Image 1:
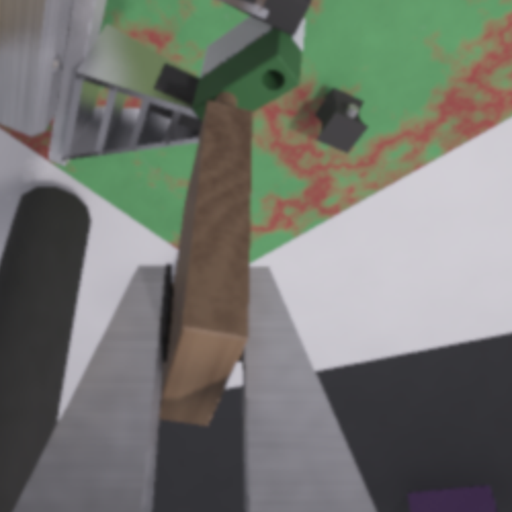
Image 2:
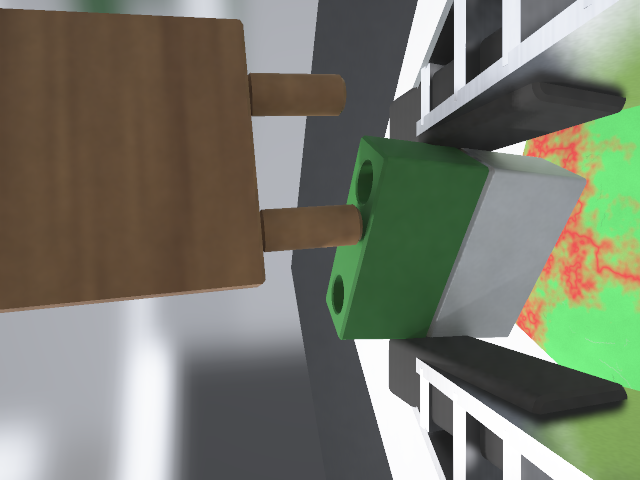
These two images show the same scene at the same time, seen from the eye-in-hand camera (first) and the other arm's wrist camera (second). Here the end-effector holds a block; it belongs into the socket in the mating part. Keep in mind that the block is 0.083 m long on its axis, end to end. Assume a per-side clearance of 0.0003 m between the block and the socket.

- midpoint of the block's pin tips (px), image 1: (218, 130)
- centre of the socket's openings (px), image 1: (243, 98)
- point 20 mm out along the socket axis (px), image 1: (235, 148)
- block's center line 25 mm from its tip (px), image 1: (213, 186)
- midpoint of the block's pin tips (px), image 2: (349, 158)
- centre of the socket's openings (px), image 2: (349, 241)
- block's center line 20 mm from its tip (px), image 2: (202, 163)
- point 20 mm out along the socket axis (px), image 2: (209, 234)
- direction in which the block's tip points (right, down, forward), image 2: [0.97, -0.08, 0.22]
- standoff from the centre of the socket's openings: 1.5 mm
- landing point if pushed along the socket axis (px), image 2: (359, 159)
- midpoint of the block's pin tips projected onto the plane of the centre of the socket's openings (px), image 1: (219, 126)
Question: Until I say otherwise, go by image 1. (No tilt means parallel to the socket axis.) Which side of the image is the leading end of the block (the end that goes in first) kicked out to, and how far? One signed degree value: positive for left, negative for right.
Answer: 4°
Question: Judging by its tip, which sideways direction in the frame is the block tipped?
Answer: Left
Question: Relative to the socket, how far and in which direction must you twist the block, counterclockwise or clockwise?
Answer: Twist it 38° clockwise.
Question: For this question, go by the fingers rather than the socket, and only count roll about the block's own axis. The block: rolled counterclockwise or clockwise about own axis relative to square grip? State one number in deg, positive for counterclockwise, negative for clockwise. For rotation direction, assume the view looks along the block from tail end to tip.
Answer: -12
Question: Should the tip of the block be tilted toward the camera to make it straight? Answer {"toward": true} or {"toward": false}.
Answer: {"toward": true}
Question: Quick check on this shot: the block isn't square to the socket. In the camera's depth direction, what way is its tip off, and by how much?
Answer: Away from the camera, 7°
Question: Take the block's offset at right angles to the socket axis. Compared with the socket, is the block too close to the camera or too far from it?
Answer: Too far
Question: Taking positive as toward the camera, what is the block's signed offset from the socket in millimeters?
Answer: -10.8 mm
